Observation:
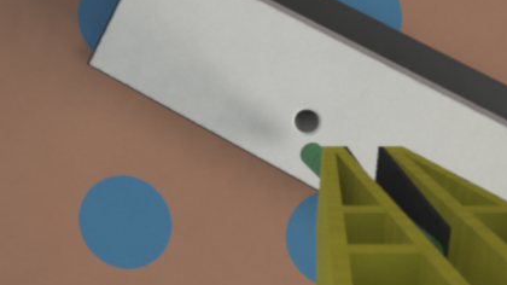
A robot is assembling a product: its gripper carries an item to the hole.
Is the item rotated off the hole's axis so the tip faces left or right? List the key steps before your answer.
Tip at x=312, y=154
10 mm back along its center line: x=324, y=165
If it were straight, that would be at x=311, y=165
The difference has a component of 12.8 px right
At about 5.25 px/mm, that's 12.8 / 5.25 = 2.4 mm
Its tail end leans asin(2.4 / 10) = 14° that way, so its tip points left
Answer: Left
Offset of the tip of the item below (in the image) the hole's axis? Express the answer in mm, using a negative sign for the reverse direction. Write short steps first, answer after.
Tip at x=312, y=154, hole at x=306, y=121
Gap along the axis ≈ 8.2 mm
Pushed straight in, it lands at x=312, y=146
Its miss has a component of 24.5 px down in the image
Scale that way ≈ 4.49 px/mm
Offset = 24.5 / 4.49 = 5.5 mm
Answer: 5.5
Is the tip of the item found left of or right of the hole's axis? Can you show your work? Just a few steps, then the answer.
Tip at x=312, y=154, hole at x=306, y=121
Gap along the axis ≈ 8.2 mm
Pushed straight in, it lands at x=312, y=146
Its miss has a component of 6.5 px right
Scale that way ≈ 4.69 px/mm
Offset = 6.5 / 4.69 = 1.4 mm
Answer: Right
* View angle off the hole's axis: 10°
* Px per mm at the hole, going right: 4.7
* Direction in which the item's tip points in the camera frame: [0.00, -0.11, 0.99]
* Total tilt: 14°
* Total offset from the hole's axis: 5.6 mm
